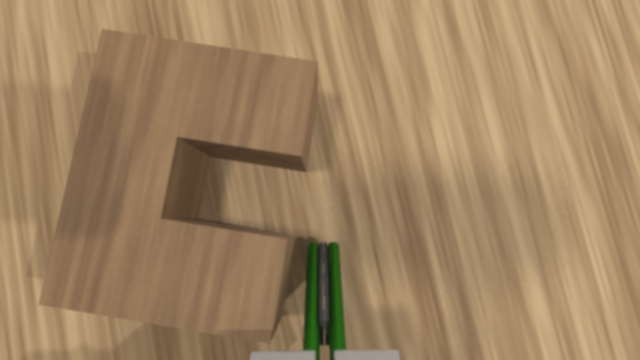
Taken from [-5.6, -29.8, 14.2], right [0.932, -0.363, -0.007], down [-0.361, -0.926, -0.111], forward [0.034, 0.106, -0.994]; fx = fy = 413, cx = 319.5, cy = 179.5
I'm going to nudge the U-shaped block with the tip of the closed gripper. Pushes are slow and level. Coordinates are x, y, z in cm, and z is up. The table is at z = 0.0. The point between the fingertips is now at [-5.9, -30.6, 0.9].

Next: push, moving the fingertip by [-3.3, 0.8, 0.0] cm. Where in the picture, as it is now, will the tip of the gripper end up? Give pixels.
[216, 268]

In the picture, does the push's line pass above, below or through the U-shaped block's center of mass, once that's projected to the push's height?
Below it

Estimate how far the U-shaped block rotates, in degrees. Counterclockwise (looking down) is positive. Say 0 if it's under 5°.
-27

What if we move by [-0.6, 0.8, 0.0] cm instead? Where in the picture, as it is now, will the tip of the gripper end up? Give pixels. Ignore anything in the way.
[294, 236]
